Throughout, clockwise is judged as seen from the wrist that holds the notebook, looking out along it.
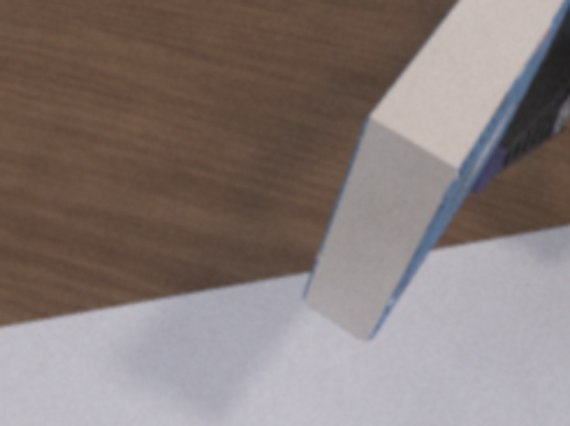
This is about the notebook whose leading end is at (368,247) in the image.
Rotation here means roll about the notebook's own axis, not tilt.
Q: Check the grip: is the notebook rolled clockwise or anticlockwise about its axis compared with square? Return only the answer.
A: Anticlockwise
